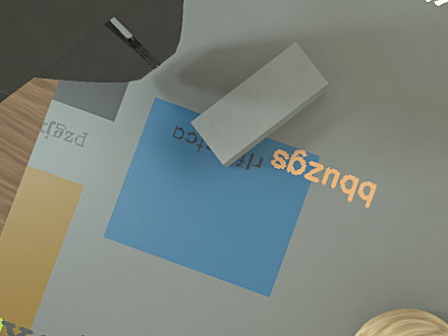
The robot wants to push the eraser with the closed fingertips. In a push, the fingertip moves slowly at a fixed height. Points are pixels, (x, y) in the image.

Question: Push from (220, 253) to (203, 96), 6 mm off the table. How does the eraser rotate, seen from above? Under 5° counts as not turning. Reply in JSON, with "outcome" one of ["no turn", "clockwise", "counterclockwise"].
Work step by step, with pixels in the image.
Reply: In the image, it goes mostly up.
The center of mass is at (260, 106).
The push's line passes left of the center of mass.
Pushing up, left of the center of mass, turns it clockwise.
Answer: {"outcome": "clockwise"}
